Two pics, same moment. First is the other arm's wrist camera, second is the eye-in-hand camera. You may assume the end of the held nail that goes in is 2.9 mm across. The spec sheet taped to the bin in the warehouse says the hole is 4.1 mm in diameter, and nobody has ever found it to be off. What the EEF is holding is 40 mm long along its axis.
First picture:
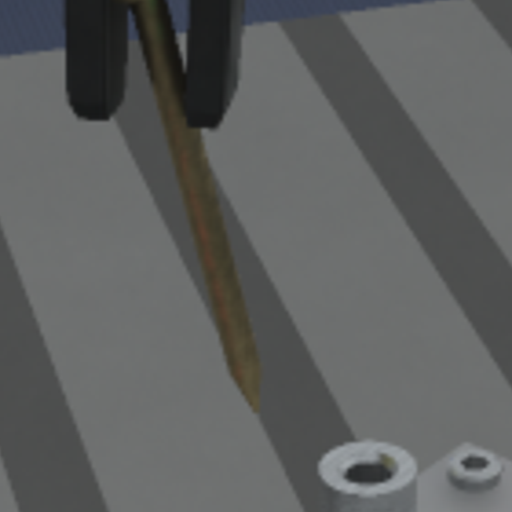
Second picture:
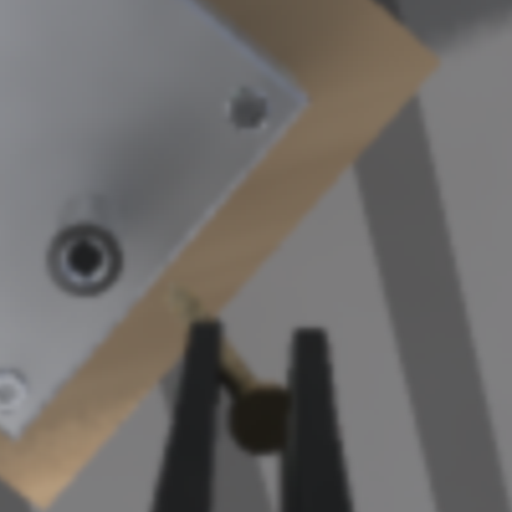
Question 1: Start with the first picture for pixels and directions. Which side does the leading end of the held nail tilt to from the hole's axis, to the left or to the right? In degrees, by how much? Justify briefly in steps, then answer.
Leading end at [256, 411]
30 mm back along its center line: [172, 95]
If it were straight, that would be at [241, 88]
The difference has a component of 69.2 px to the left
At about 12.47 px/mm, that's 69.2 / 12.47 = 5.5 mm
Its back end leans asin(5.5 / 30) = 11° that way, so its leading end points to the right
Answer: Right, 11 degrees
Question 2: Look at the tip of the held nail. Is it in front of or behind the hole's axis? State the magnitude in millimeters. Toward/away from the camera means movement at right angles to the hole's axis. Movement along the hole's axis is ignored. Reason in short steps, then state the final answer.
The first picture: leading end at [256, 411], hole at [367, 467]
The second picture: leading end at [171, 285], hole at [84, 260]
Let g be the gap along the axis, d the offset away from the first picture's camera, and s the offset to the right in the first picture
s ≈ -9.7 mm
In the first picture it looks 5.0 mm out along the axis: 0.84 g + 0.54 d + 0.01 s = 5.0
In the second picture it looks 1.2 mm out along the axis: 0.27 g + 0.95 d + 0.18 s = 1.2
Solving: g = 5.0 mm, d = 1.7 mm
Answer: Behind, 1.7 mm
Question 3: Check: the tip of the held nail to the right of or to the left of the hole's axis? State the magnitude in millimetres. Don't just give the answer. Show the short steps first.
Leading end at [256, 411], hole at [367, 467]
Gap along the axis ≈ 5.1 mm
Pushed straight in, it lands at [258, 460]
Its miss has a component of 108.7 px to the left
Scale that way ≈ 11.19 px/mm
Offset = 108.7 / 11.19 = 9.7 mm
Answer: Left, 9.7 mm
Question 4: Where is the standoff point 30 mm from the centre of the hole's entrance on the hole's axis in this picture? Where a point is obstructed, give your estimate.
[364, 153]
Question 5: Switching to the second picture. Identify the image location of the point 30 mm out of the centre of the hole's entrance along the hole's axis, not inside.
[71, 347]
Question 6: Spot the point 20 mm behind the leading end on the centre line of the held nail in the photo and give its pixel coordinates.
[212, 343]
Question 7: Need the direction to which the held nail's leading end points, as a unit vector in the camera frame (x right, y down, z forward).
[-0.22, -0.30, 0.93]
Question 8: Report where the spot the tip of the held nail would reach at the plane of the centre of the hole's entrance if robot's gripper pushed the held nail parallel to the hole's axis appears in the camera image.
[171, 272]
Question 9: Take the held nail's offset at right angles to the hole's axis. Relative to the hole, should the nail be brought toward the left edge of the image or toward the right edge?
It should be brought toward the left edge.
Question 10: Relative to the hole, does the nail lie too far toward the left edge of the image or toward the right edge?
It lies too far toward the right edge.
